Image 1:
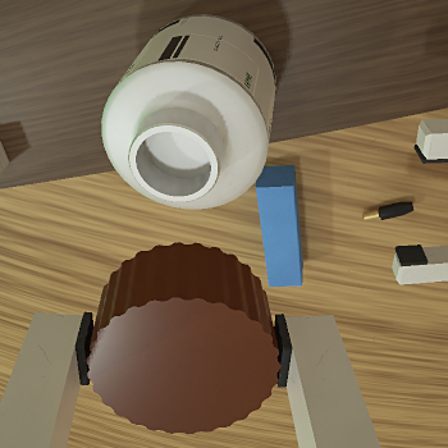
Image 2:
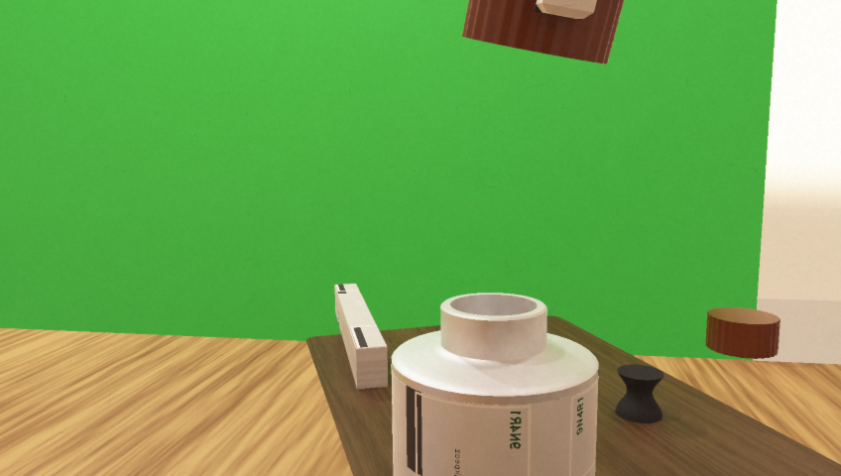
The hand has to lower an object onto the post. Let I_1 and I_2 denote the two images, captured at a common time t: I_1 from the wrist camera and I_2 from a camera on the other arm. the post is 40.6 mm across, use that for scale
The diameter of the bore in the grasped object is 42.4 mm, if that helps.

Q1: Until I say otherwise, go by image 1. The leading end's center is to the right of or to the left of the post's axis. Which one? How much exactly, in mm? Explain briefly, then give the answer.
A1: Leading end at [183, 313], post at [172, 165]
Gap along the axis ≈ 91.1 mm
Pushed straight on, it lands at [227, 149]
Its miss has a component of 46.4 px right
Scale that way ≈ 2.37 px/mm
Offset = 46.4 / 2.37 = 19.6 mm
So: 19.6 mm right
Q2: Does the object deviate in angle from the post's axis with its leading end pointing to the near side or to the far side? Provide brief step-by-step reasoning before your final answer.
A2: Leading end at [183, 313]
20 mm back along its center line: [183, 360]
If it were straight, that would be at [168, 369]
The difference has a component of 10.3 px to the near side
At about 2.21 px/mm, that's 10.3 / 2.21 = 4.7 mm
Its back end leans asin(4.7 / 20) = 14° that way, so its leading end points to the far side
So: far side
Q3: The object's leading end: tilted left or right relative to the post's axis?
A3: left
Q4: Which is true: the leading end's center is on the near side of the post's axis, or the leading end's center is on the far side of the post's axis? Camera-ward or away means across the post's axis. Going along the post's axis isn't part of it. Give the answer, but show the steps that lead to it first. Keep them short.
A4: Image 1: leading end at [183, 313], post at [172, 165]
Image 2: leading end at [533, 49], post at [493, 304]
Let g be the gap along the axis, d the offset away from image 1's camera, and s the offset to the right in image 1
s ≈ 19.6 mm
In image 1 it looks 38.3 mm out along the axis: 0.58 g + 0.81 d - 0.06 s = 38.3
In image 2 it looks 82.9 mm out along the axis: 0.97 g + 0.04 d - 0.24 s = 82.9
Solving: g = 91.0 mm, d = -16.4 mm
So: near side
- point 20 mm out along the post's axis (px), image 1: [162, 192]
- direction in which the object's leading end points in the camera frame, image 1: [-0.01, -0.27, 0.96]
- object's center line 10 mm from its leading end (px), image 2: [541, 17]
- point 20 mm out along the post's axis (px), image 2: [493, 252]
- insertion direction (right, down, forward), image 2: [0.01, 0.99, 0.14]
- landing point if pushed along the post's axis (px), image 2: [529, 320]
